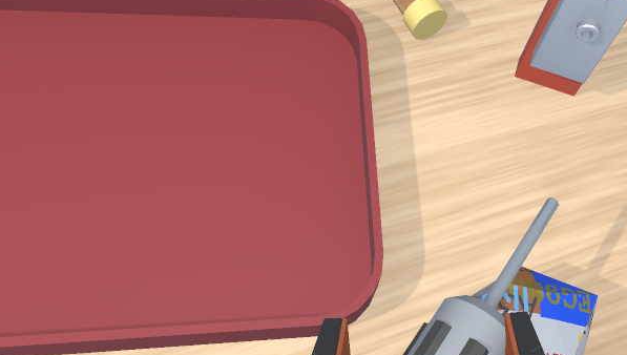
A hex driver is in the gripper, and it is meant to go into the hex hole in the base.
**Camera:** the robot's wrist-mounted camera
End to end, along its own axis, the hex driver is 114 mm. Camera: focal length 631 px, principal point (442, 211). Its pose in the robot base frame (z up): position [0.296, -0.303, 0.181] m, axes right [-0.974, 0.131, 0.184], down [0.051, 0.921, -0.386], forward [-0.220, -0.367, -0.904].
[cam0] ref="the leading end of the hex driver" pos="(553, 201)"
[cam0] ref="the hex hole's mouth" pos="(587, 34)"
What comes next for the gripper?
Swing the hex driver's tail end 18° to the right and 4° further from the camera, pivoting on its tip. Twist it 10° clockwise, as seen from its tail end. Move the hex driver 1 mm nearer to the camera. Then guide it straight in.
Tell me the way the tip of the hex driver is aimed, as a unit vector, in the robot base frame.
[-0.64, -0.76, 0.02]
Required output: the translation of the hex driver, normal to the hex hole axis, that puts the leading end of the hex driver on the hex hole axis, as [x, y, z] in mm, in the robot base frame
[-0.2, 0.1, 0.6]
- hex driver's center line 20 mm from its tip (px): (517, 259)
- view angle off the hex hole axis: 47°
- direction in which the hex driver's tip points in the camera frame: [0.53, -0.74, 0.41]
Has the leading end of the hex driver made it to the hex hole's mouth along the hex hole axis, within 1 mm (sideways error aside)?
no
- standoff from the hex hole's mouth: 59 mm
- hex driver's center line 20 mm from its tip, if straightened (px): (540, 269)
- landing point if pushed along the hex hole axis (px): (585, 35)
